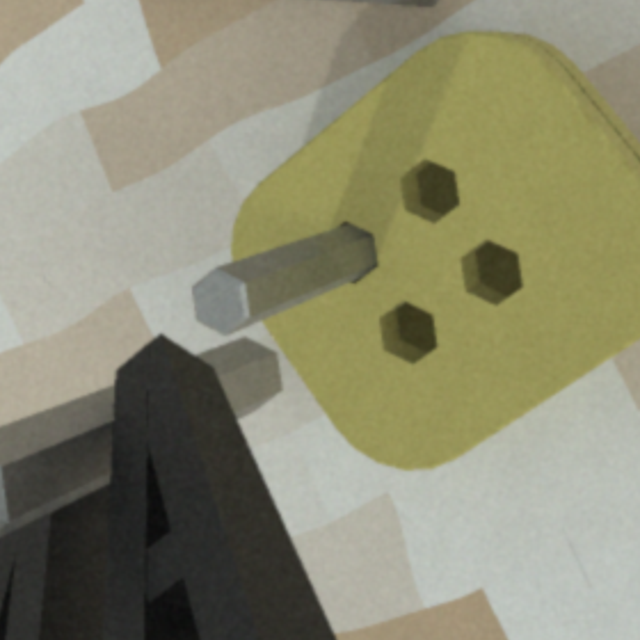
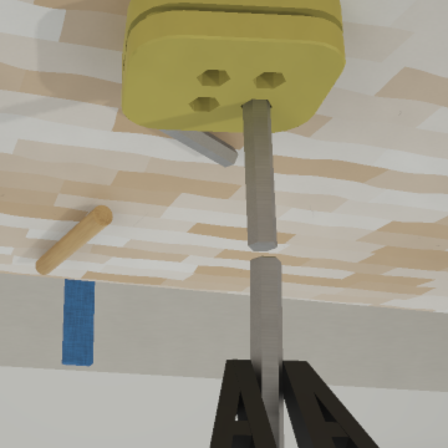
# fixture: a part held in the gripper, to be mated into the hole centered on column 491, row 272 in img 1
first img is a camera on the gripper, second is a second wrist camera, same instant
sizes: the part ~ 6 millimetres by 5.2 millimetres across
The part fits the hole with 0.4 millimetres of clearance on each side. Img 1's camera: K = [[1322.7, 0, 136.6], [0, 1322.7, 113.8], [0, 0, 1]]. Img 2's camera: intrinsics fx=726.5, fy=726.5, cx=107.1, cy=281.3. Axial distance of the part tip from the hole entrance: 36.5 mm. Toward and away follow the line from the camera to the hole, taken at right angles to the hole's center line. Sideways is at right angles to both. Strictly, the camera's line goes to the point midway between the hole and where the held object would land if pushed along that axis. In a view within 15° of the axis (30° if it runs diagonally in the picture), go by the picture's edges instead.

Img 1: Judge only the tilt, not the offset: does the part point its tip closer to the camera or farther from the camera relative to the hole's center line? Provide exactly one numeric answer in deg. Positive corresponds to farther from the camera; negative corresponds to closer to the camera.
1
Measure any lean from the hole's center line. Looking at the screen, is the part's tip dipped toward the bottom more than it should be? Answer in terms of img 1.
Yes
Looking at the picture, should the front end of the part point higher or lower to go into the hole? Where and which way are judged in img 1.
higher
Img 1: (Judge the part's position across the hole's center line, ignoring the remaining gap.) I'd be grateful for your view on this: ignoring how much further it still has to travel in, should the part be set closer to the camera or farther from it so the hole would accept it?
closer
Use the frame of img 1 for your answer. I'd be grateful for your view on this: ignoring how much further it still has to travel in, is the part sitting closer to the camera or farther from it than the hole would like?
farther
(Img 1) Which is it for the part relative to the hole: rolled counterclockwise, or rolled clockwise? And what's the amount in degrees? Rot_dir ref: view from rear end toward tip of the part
2° counterclockwise
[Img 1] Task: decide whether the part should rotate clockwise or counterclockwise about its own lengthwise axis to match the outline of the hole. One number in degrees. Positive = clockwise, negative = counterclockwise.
2
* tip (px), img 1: (252, 372)
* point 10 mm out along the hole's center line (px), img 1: (463, 288)
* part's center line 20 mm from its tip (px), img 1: (131, 424)
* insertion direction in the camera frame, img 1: [0.50, -0.05, 0.87]
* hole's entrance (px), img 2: (213, 78)
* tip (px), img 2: (265, 259)
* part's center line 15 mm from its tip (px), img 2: (266, 337)
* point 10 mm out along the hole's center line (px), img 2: (214, 123)
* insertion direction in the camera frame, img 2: [0.02, -0.96, 0.28]
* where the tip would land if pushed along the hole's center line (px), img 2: (257, 89)
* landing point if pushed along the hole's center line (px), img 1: (398, 298)
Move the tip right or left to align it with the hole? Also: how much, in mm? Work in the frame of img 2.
8.7 mm left
